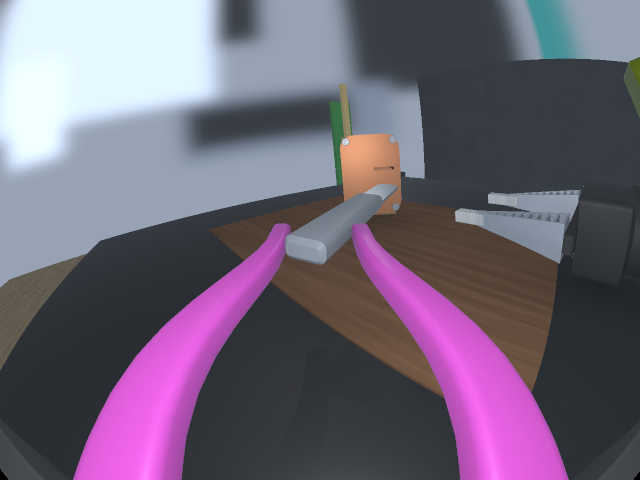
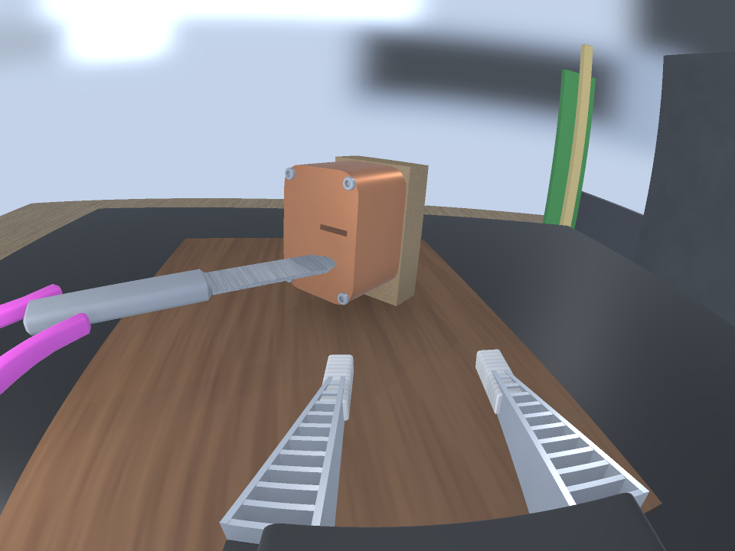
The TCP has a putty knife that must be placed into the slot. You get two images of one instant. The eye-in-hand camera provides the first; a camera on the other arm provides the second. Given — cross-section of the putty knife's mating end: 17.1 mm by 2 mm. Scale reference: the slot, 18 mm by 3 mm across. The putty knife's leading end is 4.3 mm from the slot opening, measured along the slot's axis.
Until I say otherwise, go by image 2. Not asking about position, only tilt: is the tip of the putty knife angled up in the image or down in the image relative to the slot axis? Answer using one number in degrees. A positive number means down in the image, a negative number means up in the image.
8
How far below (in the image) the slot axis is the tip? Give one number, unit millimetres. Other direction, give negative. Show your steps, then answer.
Tip at [332, 260], slot at [333, 230]
Gap along the axis ≈ 4.3 mm
Pushed straight in, it lands at [338, 258]
Its miss has a component of 28.9 px down in the image
Scale that way ≈ 1.96 px/mm
Offset = 28.9 / 1.96 = 14.7 mm
Answer: 14.7
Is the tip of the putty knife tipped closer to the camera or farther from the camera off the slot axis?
Closer
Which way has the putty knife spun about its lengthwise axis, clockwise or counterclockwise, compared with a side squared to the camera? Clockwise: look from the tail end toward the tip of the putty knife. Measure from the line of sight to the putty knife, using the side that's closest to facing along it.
Clockwise
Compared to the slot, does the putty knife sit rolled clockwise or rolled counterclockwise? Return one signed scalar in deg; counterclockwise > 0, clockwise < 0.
-6
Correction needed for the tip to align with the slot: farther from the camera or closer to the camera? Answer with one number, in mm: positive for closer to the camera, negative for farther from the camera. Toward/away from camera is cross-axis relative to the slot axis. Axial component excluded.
2.8
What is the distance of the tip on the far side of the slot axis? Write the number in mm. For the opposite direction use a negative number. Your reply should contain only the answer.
2.8
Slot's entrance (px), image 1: [383, 168]
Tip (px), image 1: [389, 185]
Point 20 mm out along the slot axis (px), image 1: [386, 170]
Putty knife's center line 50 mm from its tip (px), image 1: [375, 196]
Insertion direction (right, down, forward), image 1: [0.15, -0.31, 0.94]
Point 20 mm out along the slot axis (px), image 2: [305, 237]
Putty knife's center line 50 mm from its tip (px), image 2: [237, 278]
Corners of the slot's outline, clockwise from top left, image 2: [320, 223], [347, 231], [346, 236], [320, 229]
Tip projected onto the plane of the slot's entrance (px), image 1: [389, 184]
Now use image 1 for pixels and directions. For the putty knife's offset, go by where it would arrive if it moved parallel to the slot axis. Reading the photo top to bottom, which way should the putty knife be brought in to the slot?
Toward the top
